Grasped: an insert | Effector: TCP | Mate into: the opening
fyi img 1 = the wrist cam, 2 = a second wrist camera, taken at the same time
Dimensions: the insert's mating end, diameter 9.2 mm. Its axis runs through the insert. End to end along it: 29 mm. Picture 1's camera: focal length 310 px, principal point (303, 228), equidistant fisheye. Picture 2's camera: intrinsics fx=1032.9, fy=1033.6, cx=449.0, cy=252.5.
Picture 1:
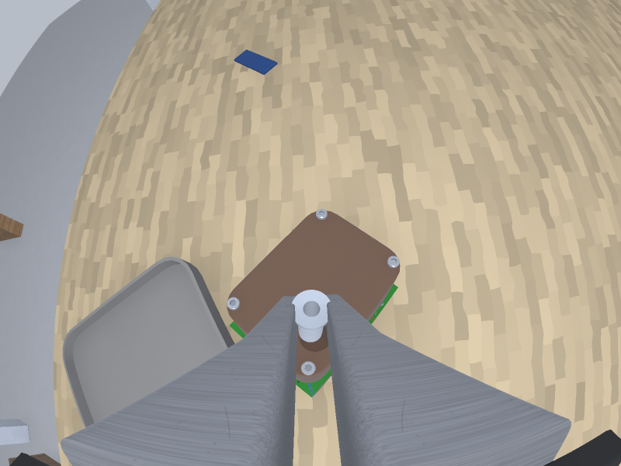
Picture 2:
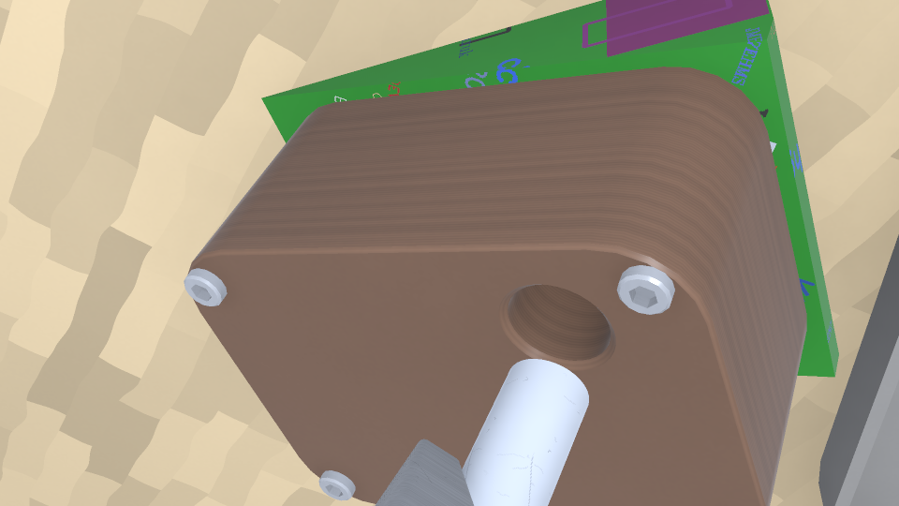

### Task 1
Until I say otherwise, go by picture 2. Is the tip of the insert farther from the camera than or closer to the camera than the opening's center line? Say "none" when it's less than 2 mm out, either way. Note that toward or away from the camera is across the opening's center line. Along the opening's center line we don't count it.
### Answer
none
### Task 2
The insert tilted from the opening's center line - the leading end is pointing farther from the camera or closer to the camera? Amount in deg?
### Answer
1° farther
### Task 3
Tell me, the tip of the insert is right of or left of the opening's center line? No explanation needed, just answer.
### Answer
right
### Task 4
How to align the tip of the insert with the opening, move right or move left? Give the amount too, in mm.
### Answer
1.7 mm left
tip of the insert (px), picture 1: (310, 330)
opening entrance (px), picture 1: (315, 335)
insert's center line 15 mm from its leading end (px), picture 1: (310, 320)
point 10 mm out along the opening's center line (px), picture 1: (315, 329)
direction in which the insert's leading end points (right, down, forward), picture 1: [0.01, 0.53, 0.85]
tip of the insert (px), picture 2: (548, 388)
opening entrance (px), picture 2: (556, 328)
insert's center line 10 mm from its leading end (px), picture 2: (516, 461)
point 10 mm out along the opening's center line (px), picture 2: (527, 396)
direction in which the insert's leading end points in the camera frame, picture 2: [0.39, -0.65, 0.66]
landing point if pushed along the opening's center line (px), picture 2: (569, 338)
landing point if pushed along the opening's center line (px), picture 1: (310, 335)
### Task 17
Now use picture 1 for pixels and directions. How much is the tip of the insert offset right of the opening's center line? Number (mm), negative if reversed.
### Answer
-1.9
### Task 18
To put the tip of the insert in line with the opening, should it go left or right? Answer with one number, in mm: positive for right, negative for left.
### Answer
1.9
